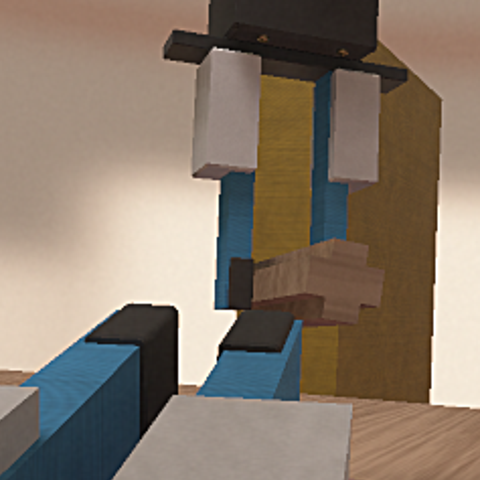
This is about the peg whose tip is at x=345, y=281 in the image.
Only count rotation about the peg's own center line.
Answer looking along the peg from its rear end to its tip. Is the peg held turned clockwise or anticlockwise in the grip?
anticlockwise
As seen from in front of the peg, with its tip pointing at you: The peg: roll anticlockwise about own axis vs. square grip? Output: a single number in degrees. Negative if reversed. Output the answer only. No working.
-8
